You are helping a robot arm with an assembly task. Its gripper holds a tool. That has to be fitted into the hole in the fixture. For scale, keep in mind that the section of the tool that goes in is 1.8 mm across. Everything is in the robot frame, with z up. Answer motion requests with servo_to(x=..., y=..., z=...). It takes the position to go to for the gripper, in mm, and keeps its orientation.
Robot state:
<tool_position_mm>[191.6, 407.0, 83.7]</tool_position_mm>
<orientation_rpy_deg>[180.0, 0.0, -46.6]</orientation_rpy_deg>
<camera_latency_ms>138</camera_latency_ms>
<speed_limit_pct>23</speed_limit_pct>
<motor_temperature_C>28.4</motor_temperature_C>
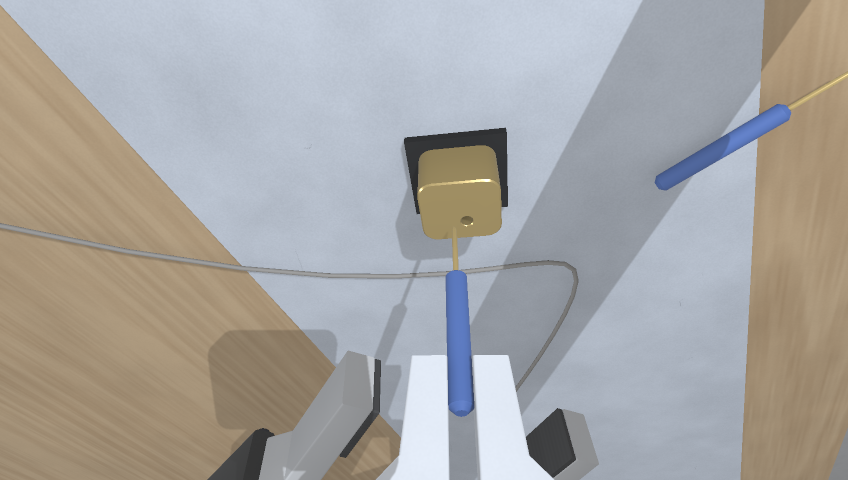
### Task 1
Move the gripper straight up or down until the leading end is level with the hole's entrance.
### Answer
servo_to(x=191.6, y=407.0, z=79.0)
